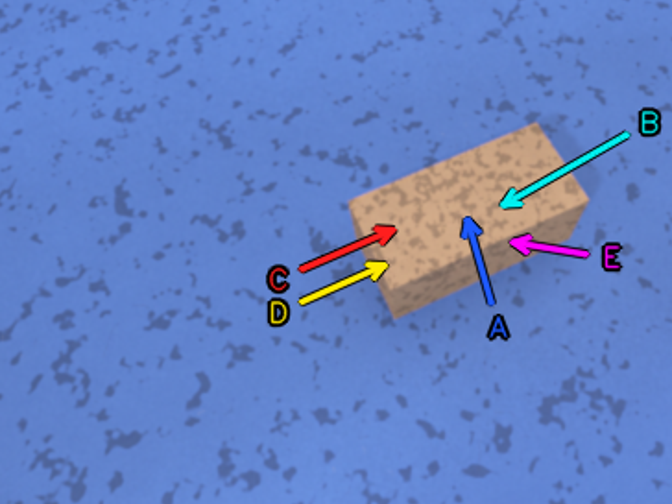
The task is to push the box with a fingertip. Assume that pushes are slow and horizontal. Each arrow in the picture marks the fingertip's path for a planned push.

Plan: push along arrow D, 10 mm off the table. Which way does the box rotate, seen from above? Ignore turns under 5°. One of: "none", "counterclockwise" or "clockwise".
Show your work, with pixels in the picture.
The push goes from [301, 301] to [384, 265].
In the picture, it goes mostly right.
The center of mass is at [465, 221]. Projected to the push's height, it's at [464, 229].
The push's line passes through the center of mass.
Pushing right, through the center of mass, slides it with almost no turn.
Answer: none
